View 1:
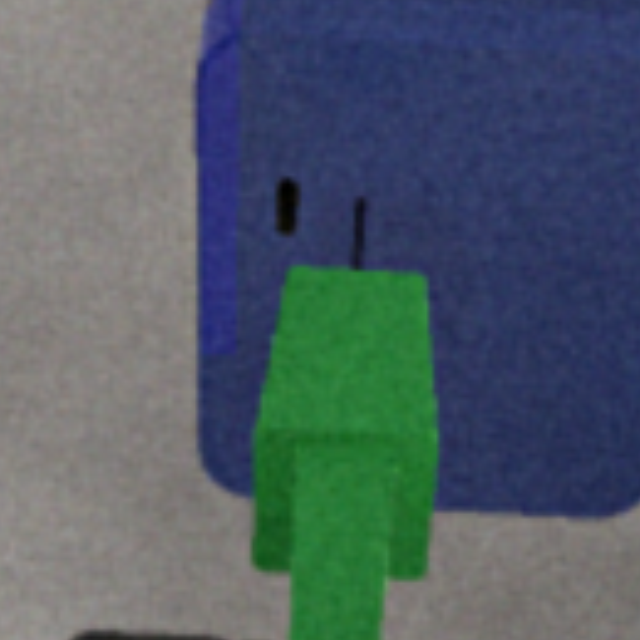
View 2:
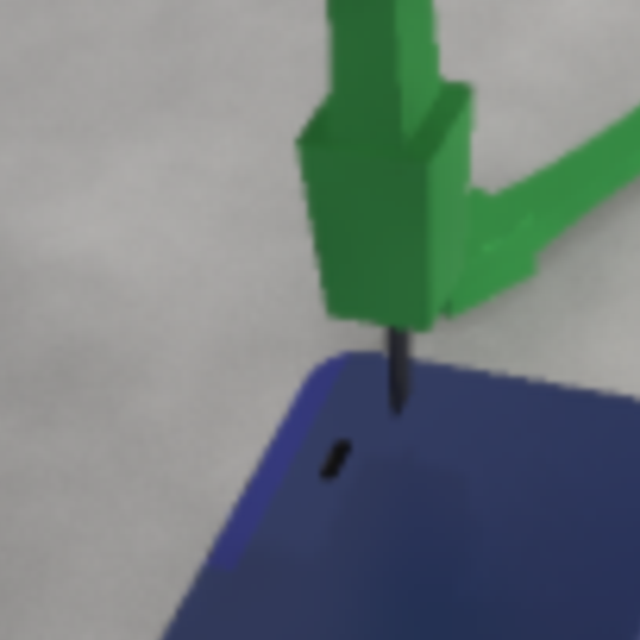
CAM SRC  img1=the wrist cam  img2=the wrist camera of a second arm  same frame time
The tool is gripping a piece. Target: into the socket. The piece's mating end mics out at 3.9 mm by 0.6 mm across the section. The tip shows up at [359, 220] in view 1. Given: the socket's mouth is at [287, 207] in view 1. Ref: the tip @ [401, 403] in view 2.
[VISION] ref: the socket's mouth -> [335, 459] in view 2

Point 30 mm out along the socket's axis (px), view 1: [260, 558]
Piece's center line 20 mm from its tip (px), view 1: [346, 439]
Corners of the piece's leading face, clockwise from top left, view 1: [356, 195], [366, 195], [363, 245], [353, 244]
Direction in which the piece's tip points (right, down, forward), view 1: [0.02, -0.74, 0.68]
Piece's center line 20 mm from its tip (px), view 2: [390, 180]
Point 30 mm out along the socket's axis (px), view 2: [304, 136]
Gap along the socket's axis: 0.004 m
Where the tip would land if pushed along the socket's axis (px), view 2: [404, 445]
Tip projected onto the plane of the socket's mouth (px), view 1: [362, 175]
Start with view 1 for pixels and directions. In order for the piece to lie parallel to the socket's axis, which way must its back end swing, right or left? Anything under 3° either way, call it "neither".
neither
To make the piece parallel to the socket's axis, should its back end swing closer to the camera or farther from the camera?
Farther
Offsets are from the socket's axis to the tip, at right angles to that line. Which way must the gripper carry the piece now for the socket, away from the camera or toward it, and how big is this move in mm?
Away from the camera, 3 mm.
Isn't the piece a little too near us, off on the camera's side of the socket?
Yes
